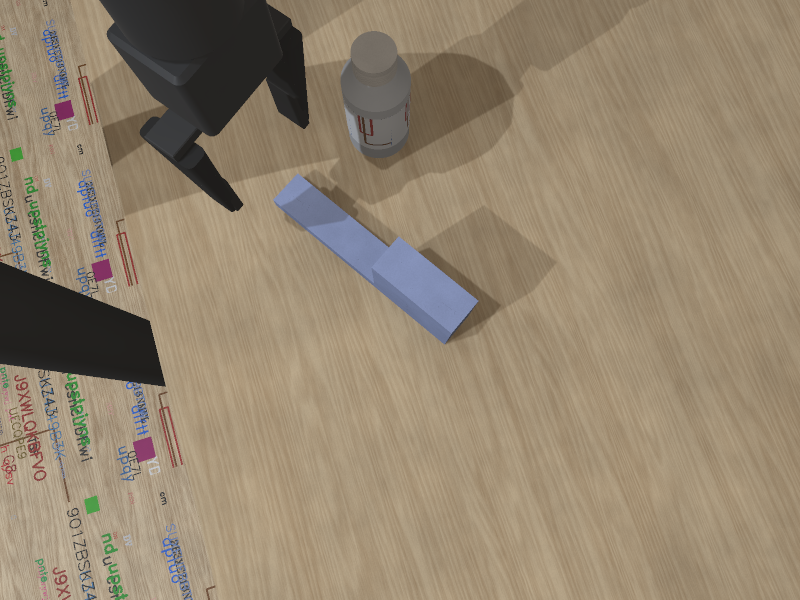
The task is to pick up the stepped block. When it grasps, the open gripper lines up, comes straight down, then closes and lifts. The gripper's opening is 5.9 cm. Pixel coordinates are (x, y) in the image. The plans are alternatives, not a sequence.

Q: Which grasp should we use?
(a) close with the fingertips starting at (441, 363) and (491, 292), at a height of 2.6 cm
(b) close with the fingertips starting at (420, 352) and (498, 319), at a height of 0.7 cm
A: (a)

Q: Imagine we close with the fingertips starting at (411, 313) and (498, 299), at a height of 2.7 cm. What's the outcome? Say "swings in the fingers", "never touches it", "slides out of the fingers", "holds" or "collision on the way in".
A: collision on the way in

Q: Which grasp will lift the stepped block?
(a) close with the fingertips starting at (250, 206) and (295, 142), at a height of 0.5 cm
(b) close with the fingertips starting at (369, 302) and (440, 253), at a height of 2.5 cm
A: (b)
